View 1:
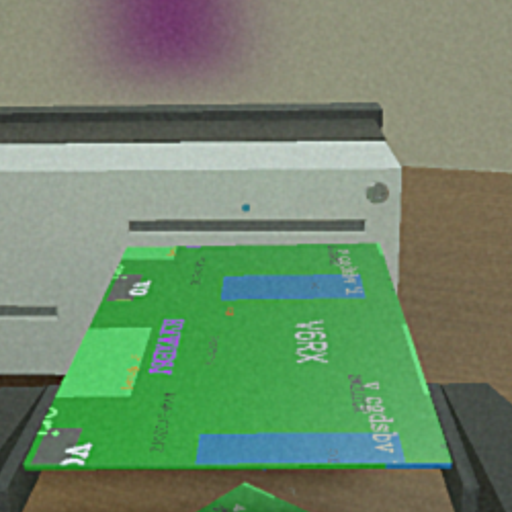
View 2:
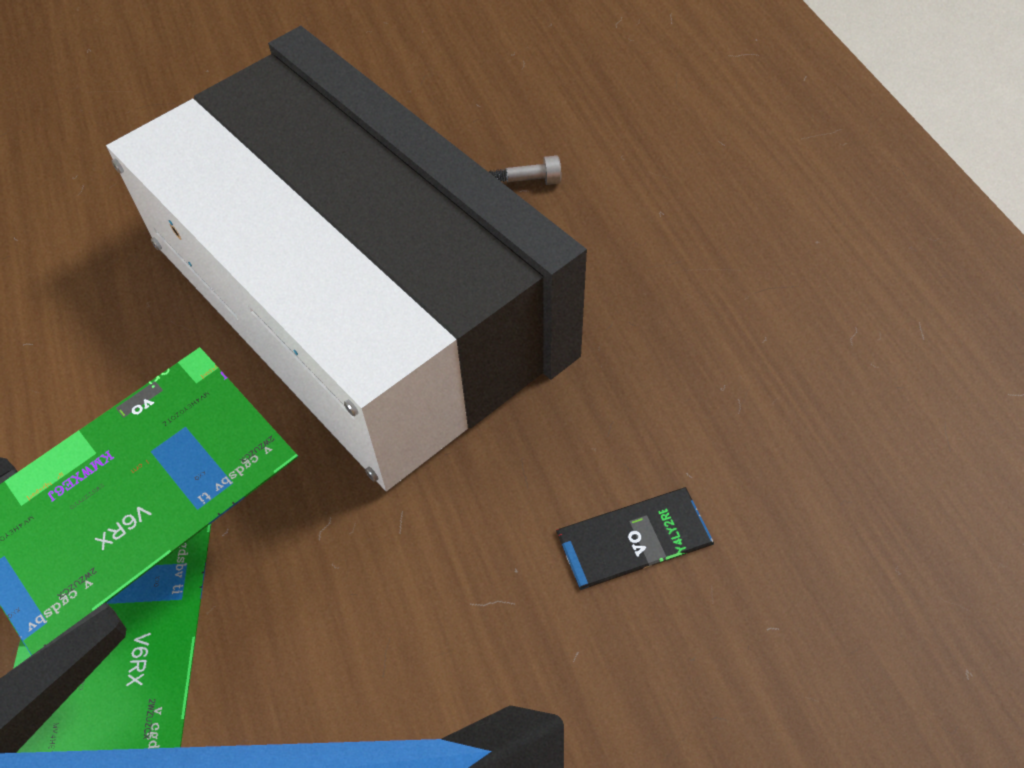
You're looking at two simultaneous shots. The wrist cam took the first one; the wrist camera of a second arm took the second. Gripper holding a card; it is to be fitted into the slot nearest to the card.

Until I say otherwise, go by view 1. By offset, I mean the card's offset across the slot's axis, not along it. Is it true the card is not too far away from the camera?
Yes
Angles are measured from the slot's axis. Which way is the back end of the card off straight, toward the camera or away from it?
Away from the camera, by 2°.
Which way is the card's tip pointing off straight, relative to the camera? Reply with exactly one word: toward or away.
toward
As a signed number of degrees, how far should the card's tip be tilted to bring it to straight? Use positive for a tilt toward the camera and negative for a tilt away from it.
-2°
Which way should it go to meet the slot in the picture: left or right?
Left
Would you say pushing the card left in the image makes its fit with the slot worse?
No
